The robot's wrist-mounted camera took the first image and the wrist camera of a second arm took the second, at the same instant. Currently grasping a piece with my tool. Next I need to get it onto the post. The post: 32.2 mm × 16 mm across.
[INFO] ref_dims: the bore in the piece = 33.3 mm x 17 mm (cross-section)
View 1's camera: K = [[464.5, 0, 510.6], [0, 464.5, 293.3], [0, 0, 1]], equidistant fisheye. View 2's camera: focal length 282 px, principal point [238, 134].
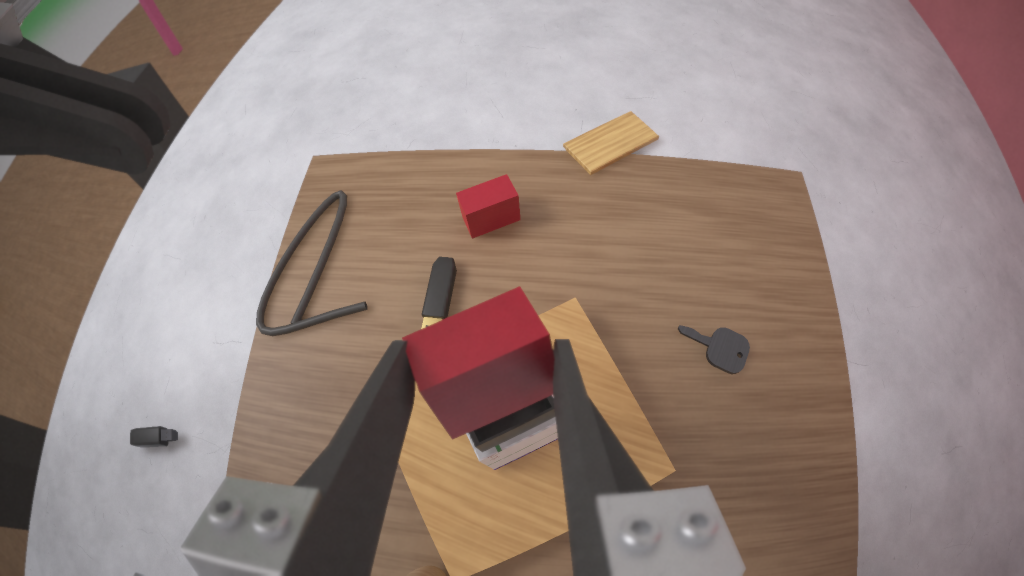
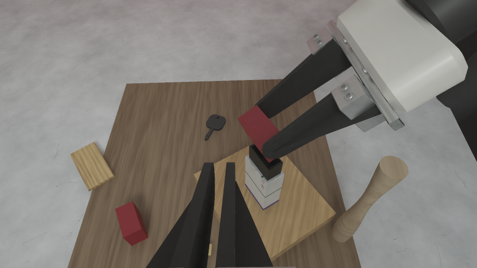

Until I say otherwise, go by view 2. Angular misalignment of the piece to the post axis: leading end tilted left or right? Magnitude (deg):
Right, 15°
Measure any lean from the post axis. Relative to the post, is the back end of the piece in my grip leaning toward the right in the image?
No
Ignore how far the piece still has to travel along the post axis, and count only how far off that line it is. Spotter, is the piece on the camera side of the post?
Yes
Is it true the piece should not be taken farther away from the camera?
No
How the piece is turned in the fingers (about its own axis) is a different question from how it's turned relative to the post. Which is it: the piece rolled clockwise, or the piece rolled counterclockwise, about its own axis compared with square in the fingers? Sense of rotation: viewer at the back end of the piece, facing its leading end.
Counterclockwise
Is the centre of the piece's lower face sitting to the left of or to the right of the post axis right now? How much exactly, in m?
Left, 0.0004 m
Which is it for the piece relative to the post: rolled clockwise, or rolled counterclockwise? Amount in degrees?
Clockwise, 1°
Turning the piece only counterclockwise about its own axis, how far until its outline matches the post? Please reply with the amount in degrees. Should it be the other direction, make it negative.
1
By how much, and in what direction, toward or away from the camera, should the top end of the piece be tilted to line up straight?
12° away from the camera
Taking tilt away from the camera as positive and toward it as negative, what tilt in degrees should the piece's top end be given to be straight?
+12°
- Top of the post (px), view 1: [507, 407]
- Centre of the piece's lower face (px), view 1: [495, 391]
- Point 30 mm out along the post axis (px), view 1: [499, 388]
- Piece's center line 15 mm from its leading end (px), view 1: [484, 365]
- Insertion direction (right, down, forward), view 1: [0.06, 0.42, 0.91]
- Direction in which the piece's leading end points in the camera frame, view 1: [0.19, 0.66, 0.73]
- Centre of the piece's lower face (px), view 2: [266, 141]
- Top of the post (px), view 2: [265, 153]
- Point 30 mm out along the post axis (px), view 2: [267, 134]
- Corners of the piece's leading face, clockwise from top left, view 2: [246, 134], [264, 121], [287, 149], [269, 163]
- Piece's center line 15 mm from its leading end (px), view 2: [262, 133]
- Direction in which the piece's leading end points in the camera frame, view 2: [0.30, 0.45, 0.84]
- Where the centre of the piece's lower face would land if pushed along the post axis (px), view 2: [265, 155]
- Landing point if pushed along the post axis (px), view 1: [501, 405]
